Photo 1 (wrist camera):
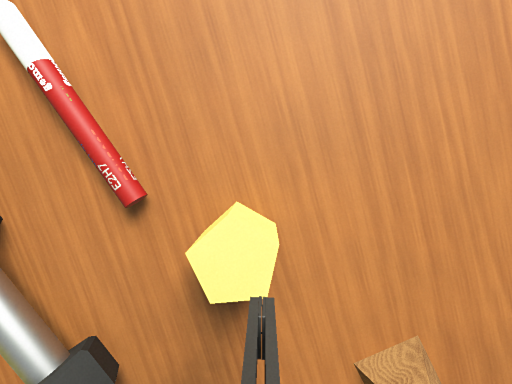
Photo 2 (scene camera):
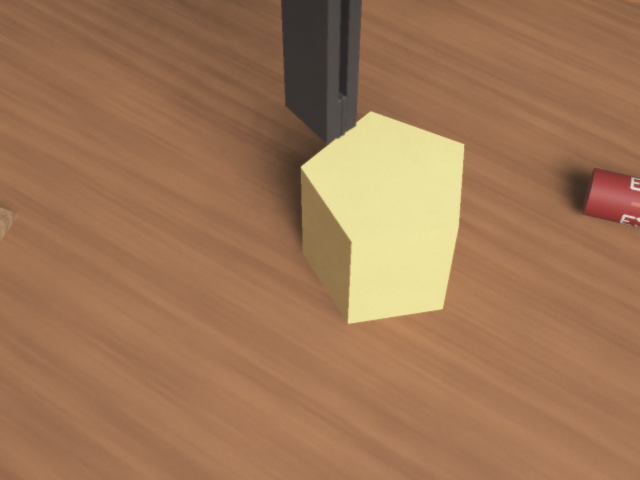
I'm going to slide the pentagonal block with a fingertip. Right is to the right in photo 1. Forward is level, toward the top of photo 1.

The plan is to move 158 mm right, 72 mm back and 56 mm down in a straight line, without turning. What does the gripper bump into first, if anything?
Nothing
